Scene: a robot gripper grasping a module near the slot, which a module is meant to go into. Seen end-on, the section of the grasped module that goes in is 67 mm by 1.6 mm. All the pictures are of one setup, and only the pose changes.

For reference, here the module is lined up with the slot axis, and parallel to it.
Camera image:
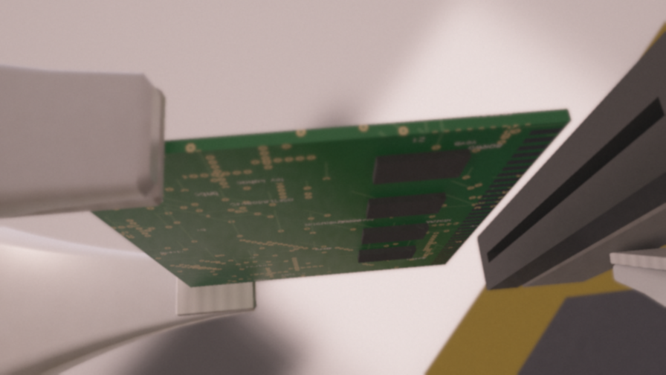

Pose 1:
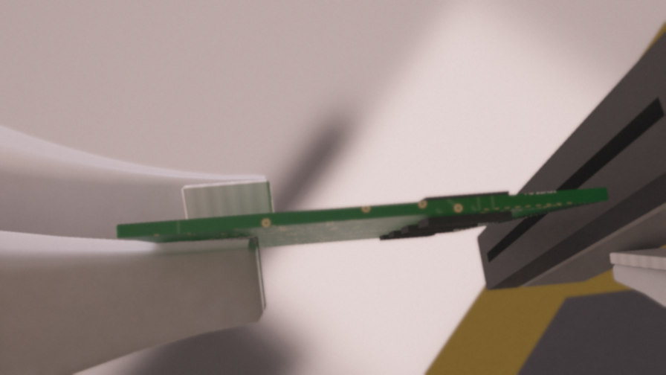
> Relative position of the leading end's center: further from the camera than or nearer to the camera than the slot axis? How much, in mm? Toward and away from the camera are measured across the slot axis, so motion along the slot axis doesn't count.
Further, 8 mm
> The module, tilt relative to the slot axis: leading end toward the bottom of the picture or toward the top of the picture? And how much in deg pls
0 deg

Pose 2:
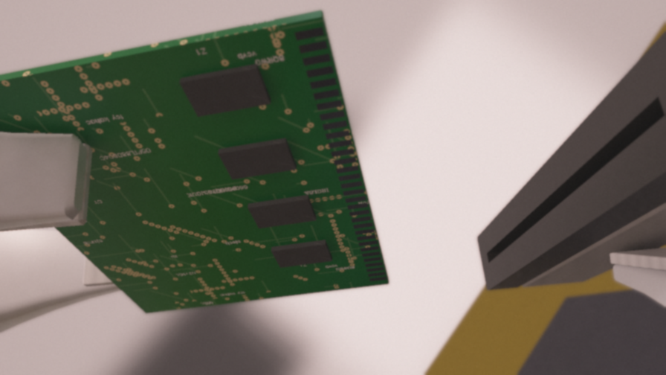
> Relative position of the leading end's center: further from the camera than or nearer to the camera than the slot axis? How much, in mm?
Further, 3 mm
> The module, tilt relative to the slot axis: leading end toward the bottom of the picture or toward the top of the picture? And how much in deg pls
Up, 3 deg

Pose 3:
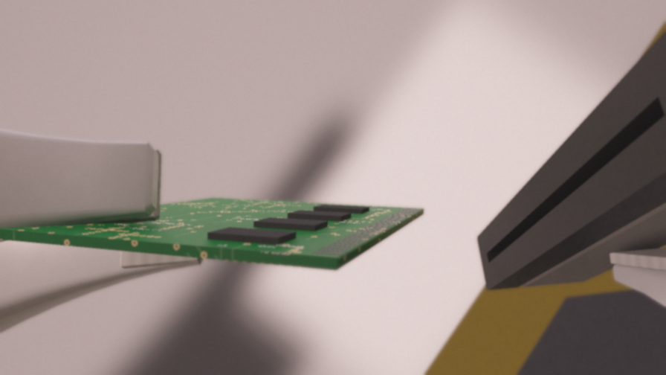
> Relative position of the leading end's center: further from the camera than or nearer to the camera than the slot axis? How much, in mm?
Further, 7 mm
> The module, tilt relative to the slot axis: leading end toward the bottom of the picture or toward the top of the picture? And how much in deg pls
Down, 8 deg

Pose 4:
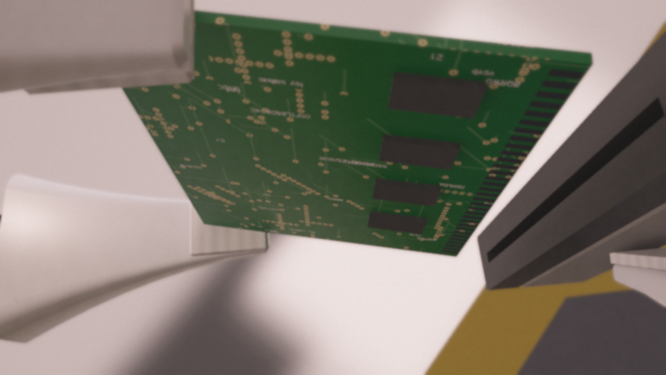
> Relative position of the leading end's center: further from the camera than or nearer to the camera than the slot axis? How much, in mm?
Nearer, 1 mm
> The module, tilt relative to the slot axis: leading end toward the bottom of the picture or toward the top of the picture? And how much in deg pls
Down, 12 deg

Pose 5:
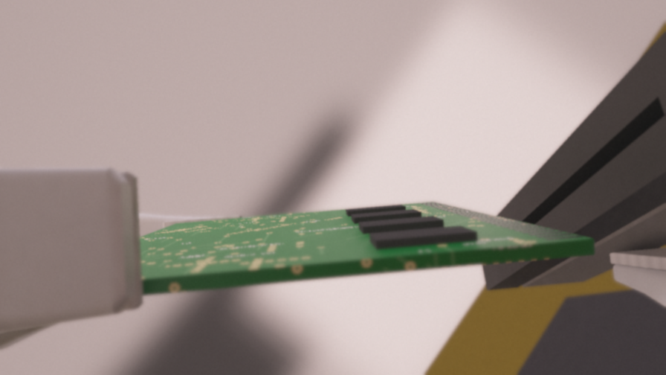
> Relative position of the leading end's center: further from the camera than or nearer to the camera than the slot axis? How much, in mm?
Nearer, 3 mm
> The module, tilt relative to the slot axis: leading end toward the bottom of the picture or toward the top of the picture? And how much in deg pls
0 deg

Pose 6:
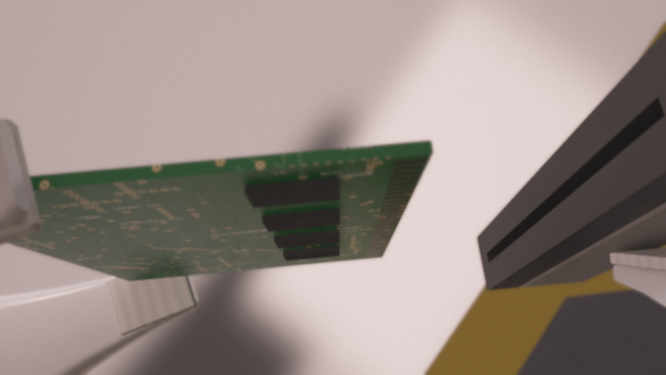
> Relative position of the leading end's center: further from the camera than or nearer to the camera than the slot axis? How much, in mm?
0 mm
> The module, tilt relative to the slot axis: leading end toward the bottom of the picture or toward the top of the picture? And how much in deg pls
0 deg

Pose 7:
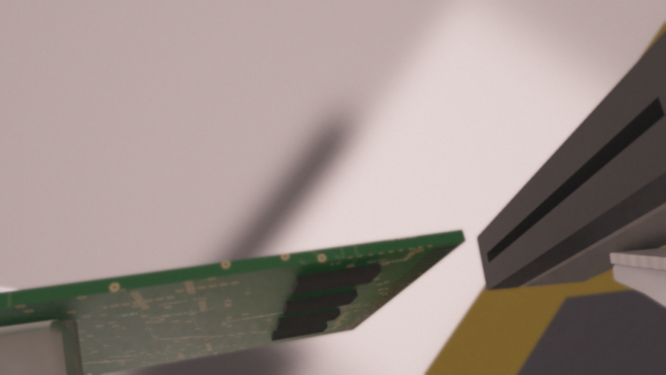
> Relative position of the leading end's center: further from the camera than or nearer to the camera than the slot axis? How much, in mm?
Further, 10 mm
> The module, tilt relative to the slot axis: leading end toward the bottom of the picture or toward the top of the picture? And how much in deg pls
Up, 3 deg
